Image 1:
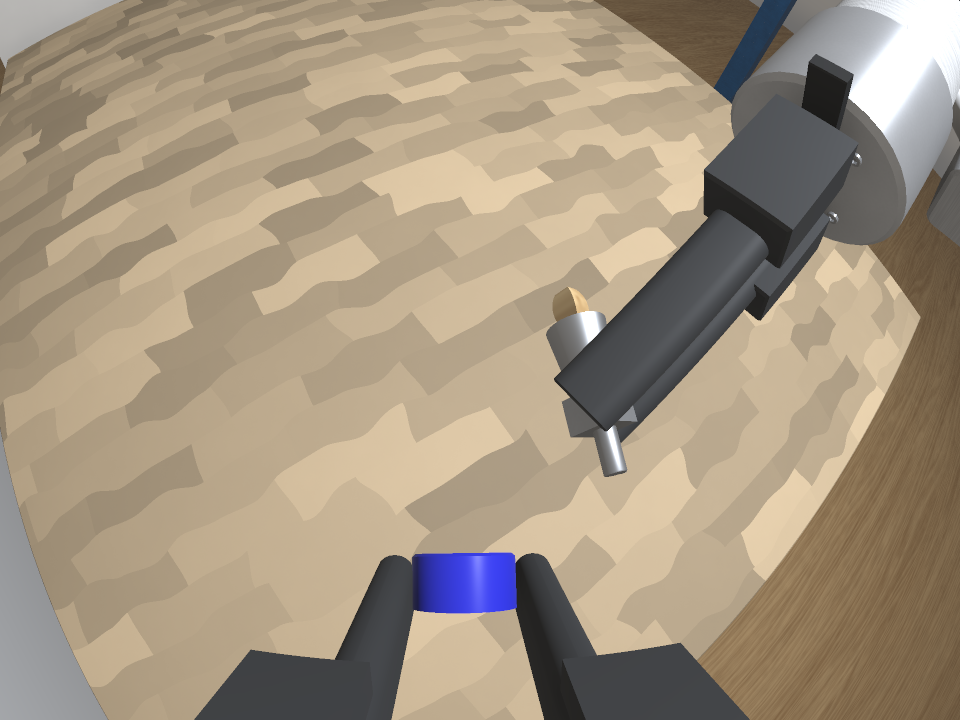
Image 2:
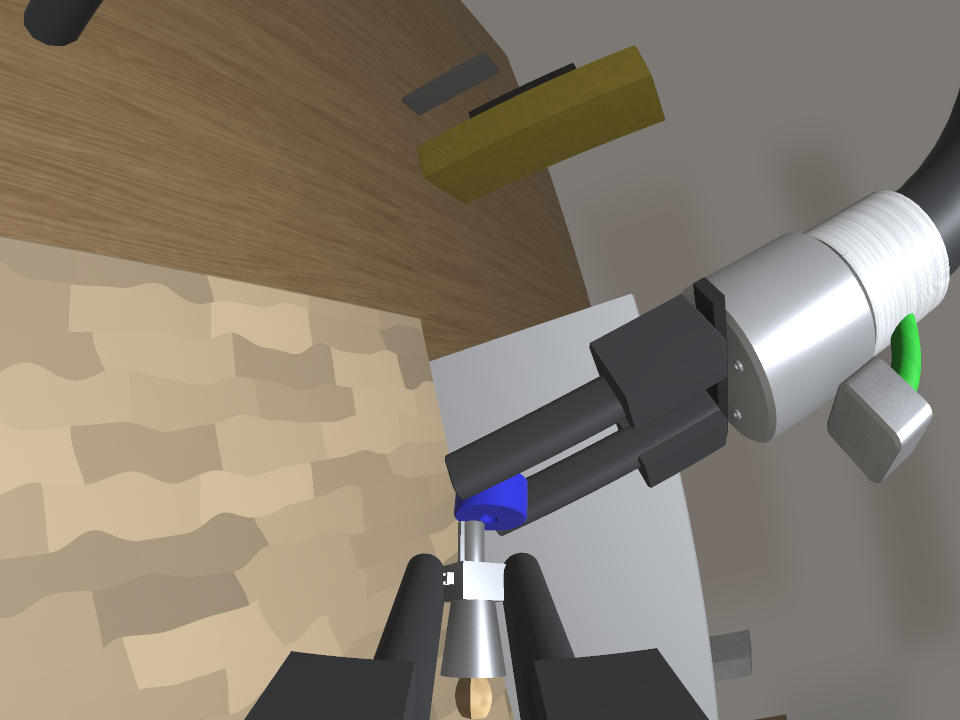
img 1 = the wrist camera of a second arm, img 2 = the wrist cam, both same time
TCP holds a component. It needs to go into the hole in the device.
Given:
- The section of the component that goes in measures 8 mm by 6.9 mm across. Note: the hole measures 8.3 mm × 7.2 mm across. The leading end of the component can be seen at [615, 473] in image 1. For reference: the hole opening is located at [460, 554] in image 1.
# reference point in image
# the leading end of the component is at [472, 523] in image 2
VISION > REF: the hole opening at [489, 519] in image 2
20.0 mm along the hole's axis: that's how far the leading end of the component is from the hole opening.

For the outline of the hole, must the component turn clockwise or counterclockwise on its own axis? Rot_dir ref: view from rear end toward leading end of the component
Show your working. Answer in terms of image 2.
Across its leading end, its midline runs from [461, 521] to [484, 524]
Matched to the hole, that would run from [467, 520] to [478, 525]
So it's rolled about 37° counterclockwise
Answer: clockwise

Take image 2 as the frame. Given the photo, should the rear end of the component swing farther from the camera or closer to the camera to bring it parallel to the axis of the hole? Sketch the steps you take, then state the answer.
If it were straight, the component would be seen about 68° from end-on
It's seen about 77° from end-on
Its rear end leans 77 - 68 = 9° farther from the camera, so its leading end points closer to the camera
Answer: closer

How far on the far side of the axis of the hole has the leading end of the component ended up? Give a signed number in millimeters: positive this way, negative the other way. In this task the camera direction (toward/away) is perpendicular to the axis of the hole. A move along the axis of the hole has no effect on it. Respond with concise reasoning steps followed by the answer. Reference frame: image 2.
Image 2: leading end at [472, 523], hole at [489, 519]
Image 1: leading end at [615, 473], hole at [460, 554]
Let g be the gap along the axis, d the offset away from image 2's camera, and s the offset to the right in image 2
s ≈ -5.6 mm
In image 2 it looks 1.4 mm out along the axis: 0.93 g + 0.38 d + 0.01 s = 1.4
In image 1 it looks 43.6 mm across the axis (right is positive): -0.91 d - 0.42 s = 43.6
Solving: g = 20.1 mm, d = -45.3 mm
Answer: -45.3

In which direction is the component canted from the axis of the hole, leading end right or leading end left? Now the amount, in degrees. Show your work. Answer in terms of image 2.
Leading end at [472, 523]
50 mm back along its center line: [473, 687]
If it were straight, that would be at [460, 687]
The difference has a component of 12.5 px right
At about 3.66 px/mm, that's 12.5 / 3.66 = 3.4 mm
Its rear end leans asin(3.4 / 50) = 4° that way, so its leading end points left
Answer: left, 4 degrees

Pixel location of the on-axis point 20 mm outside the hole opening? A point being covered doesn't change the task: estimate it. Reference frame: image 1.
[459, 487]

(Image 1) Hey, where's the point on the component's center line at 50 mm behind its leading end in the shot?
[572, 317]

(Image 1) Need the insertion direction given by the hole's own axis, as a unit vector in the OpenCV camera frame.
[0.02, 0.92, -0.40]

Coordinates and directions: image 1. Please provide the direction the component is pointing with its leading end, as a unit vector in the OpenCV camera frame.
[0.18, 0.90, -0.39]

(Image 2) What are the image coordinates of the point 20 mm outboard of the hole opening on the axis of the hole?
[486, 566]

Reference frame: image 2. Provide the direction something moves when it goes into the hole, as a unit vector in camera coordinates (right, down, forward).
[0.06, -0.76, 0.65]

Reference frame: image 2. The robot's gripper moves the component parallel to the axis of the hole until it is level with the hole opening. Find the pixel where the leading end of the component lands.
[477, 465]

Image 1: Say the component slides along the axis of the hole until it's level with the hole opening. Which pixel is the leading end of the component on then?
[621, 544]
